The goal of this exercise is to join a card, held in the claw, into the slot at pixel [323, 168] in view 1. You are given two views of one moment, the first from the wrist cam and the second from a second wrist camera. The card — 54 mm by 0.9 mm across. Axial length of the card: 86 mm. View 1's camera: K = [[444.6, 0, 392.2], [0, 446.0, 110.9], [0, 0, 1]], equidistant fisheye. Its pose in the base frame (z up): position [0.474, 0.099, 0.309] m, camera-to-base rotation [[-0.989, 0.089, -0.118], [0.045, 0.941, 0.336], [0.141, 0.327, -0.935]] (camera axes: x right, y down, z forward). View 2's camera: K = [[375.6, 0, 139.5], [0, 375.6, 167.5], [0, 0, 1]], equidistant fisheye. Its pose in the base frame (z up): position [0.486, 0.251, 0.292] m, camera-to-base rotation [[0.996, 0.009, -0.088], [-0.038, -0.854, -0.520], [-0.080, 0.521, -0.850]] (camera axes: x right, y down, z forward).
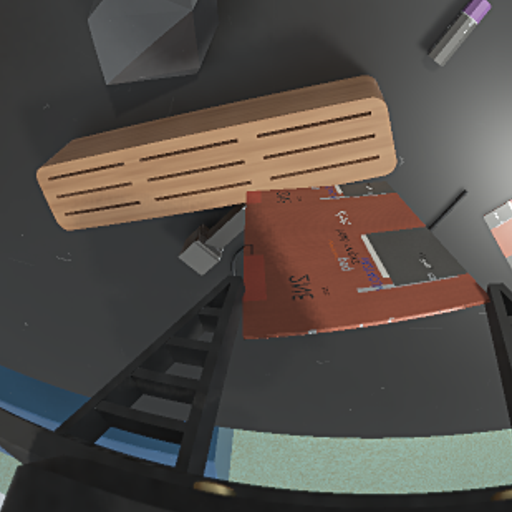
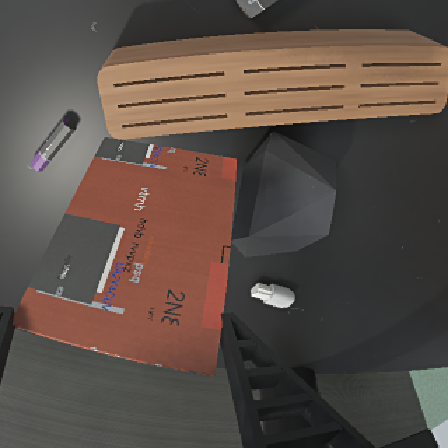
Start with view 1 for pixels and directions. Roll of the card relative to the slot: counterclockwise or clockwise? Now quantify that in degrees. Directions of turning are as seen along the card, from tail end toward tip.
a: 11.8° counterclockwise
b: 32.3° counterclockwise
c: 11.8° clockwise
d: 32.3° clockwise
c
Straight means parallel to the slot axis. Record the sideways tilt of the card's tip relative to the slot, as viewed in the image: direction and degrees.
Left, 8.1°
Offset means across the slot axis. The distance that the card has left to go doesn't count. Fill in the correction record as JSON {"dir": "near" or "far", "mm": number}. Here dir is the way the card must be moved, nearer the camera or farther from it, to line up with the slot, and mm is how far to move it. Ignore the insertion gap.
{"dir": "far", "mm": 14.0}
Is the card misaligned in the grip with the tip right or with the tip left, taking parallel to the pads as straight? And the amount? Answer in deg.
14.3° left
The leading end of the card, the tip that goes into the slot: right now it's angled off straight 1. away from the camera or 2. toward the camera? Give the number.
1
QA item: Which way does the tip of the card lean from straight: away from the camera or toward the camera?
The tip leans 9.4° away from the camera.
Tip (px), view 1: x=317, y=187
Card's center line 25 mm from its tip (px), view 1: x=327, y=213
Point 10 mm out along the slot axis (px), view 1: x=323, y=177
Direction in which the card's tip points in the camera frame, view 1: [-0.29, -0.17, 0.94]
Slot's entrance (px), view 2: x=168, y=79
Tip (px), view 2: x=169, y=148
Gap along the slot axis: 45.0 mm
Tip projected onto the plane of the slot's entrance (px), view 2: x=170, y=105
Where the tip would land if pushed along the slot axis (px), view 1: x=318, y=141
